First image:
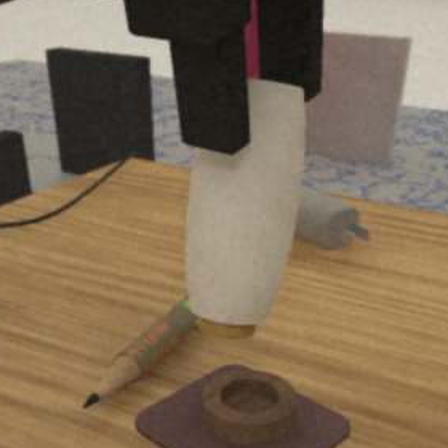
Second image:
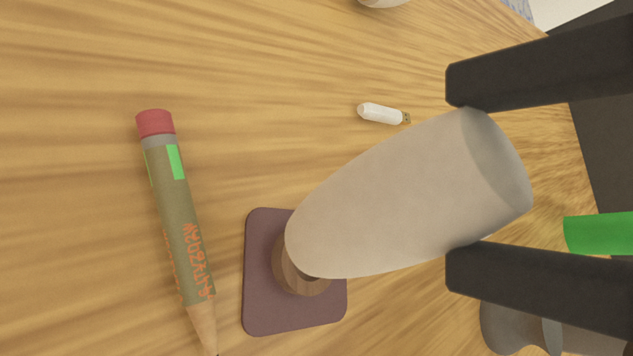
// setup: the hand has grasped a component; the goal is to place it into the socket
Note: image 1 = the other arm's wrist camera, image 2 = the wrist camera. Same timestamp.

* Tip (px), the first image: [226, 330]
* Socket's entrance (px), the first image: [249, 395]
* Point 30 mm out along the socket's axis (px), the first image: [253, 319]
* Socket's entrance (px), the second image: [311, 258]
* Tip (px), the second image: [305, 245]
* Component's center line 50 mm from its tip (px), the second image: [400, 201]
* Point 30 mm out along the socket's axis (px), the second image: [357, 258]
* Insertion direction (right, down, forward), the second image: [-0.63, 0.19, 0.75]
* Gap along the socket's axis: 17.3 mm
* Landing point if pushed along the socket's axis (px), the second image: [282, 246]
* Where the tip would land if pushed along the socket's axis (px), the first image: [225, 371]

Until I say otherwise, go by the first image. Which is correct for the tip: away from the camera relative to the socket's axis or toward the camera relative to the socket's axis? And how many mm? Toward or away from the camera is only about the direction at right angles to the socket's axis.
Away, 15.1 mm

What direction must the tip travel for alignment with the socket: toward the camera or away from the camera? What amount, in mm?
Toward, 15.1 mm

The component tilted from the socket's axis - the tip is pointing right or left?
Left

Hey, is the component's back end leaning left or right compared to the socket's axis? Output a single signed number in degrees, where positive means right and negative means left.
6

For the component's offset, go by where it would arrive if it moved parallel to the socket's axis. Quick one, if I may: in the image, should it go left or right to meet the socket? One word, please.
right

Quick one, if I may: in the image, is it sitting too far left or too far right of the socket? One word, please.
left

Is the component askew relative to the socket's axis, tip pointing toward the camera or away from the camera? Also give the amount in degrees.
Toward, 12 deg

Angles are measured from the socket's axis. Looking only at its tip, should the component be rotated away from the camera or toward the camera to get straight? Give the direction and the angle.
Away from the camera, 12°
